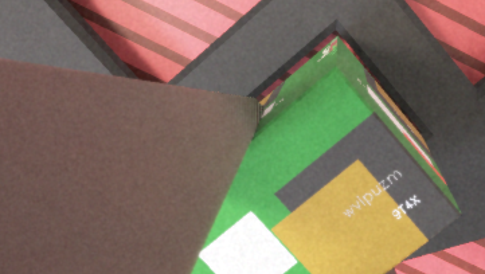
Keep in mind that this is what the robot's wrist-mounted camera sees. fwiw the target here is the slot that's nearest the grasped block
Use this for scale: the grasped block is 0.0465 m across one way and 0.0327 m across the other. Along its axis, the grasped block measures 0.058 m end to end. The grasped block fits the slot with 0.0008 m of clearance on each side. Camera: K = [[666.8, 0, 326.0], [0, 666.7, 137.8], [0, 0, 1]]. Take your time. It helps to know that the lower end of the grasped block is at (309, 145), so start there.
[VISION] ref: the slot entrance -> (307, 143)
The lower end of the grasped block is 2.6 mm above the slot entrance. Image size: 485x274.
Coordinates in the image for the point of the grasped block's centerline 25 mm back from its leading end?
(303, 173)
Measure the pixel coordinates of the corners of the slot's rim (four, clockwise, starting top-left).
(193, 152), (335, 30), (422, 134), (280, 247)
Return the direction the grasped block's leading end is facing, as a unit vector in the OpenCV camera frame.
[0.02, -0.23, 0.97]
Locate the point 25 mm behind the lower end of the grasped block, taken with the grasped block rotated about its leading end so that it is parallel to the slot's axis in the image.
(303, 173)
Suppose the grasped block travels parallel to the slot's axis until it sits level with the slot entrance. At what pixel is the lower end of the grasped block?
(309, 142)
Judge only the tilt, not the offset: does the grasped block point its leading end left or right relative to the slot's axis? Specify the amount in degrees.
0°
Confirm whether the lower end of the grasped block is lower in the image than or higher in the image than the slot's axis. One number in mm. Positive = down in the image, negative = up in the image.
-0.1
